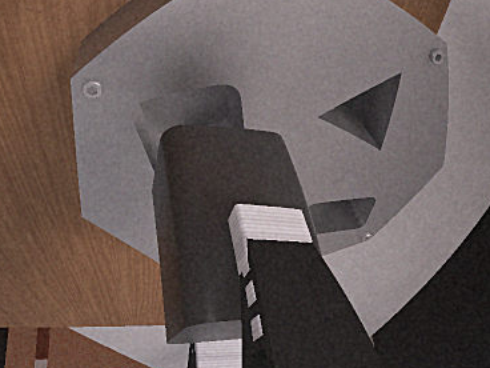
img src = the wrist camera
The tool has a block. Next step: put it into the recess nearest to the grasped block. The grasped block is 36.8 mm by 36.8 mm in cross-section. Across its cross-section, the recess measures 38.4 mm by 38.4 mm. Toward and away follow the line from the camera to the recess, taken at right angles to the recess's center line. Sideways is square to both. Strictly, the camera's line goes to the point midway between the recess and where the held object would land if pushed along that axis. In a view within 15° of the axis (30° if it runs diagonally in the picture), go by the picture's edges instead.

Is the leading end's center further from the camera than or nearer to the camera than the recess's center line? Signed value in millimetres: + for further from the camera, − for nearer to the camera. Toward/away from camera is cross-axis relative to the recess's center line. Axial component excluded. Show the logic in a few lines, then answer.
Leading end at x=214, y=168, recess at x=193, y=134
Gap along the axis ≈ 23.3 mm
Pushed straight in, it lands at x=201, y=124
Its miss has a component of 7.9 px nearer to the camera
Scale that way ≈ 2.13 px/mm
Offset = 7.9 / 2.13 = 3.7 mm
So: -3.7
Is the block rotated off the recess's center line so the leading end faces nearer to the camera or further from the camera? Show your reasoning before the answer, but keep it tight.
If it were straight, the block would be seen about 45° from end-on
It's seen about 54° from end-on
Its tail end leans 54 - 45 = 9° further from the camera, so its leading end points nearer to the camera
So: nearer
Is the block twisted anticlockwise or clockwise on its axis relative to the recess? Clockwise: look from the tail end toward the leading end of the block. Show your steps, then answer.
Across its leading end, its midline runs from x=155, y=167 to x=266, y=171
Matched to the recess, that would run from x=156, y=179 to x=270, y=159
So it's rolled about 20° clockwise
So: clockwise
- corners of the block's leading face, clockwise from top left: x=162, y=123, x=289, y=134, x=247, y=200, x=150, y=199
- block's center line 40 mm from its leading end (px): x=239, y=293
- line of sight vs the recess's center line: 39 degrees
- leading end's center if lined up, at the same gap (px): x=203, y=178
